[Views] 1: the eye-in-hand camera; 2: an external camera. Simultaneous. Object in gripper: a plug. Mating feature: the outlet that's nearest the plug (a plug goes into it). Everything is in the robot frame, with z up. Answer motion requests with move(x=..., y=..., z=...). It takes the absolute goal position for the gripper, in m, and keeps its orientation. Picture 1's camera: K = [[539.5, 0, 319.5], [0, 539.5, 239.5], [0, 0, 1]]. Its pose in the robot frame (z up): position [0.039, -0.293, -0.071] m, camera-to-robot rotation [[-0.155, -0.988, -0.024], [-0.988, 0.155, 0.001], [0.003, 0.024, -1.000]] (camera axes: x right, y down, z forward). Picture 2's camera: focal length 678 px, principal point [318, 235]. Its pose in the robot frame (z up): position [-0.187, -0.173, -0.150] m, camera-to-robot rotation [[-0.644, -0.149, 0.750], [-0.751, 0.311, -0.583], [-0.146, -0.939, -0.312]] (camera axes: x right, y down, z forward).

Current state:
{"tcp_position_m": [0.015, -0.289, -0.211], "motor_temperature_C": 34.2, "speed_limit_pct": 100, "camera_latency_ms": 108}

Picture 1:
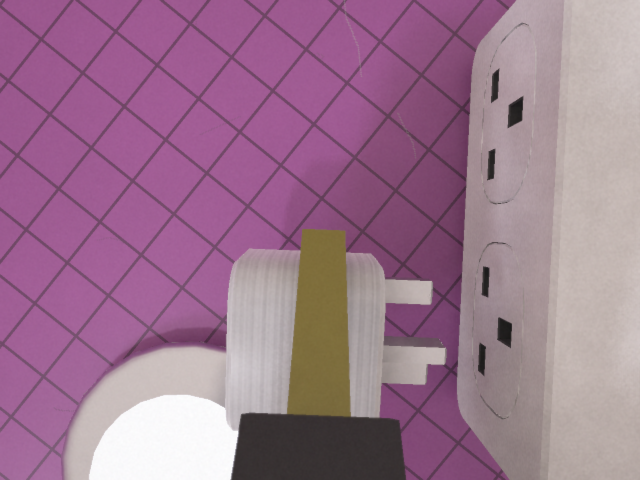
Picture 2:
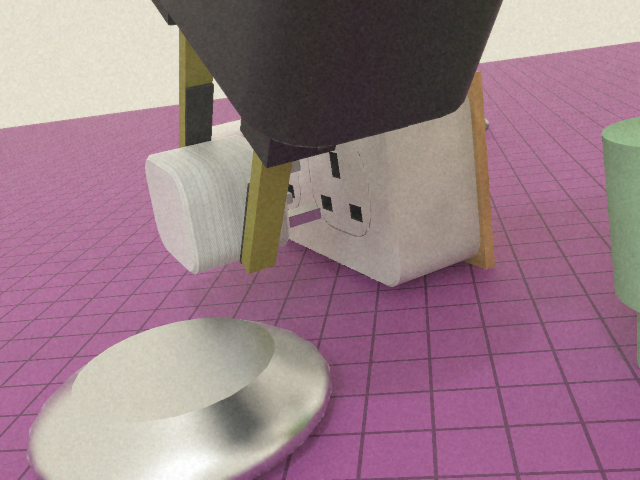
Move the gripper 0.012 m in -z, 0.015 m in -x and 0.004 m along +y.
move(x=0.000, y=-0.285, z=-0.223)
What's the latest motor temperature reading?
34.2 C
